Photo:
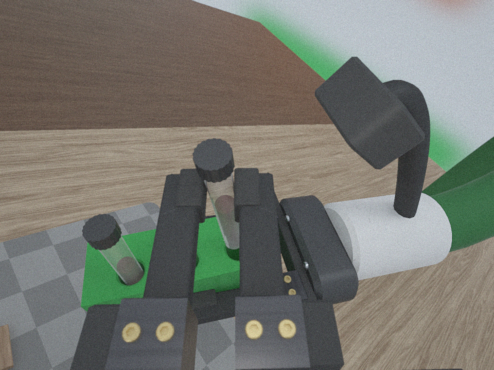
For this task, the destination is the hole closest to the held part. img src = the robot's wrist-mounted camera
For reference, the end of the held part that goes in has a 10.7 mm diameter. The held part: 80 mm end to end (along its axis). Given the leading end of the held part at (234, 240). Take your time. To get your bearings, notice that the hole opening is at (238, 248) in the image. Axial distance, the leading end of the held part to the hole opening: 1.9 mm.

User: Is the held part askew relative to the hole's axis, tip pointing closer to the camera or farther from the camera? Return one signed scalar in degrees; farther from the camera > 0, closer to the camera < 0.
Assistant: 8
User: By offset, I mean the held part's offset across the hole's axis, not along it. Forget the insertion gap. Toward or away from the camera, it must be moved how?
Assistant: Toward the camera
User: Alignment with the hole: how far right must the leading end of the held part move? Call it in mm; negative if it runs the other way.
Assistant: 2.0
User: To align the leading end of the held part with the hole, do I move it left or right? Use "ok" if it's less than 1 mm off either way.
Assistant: right
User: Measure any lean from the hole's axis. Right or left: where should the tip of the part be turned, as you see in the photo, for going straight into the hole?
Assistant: left
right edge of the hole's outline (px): (250, 247)
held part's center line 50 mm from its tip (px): (223, 197)
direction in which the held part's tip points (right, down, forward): [0.05, 0.52, 0.85]
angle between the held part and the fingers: 83°
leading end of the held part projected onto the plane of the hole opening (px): (234, 242)
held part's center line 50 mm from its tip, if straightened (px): (231, 183)
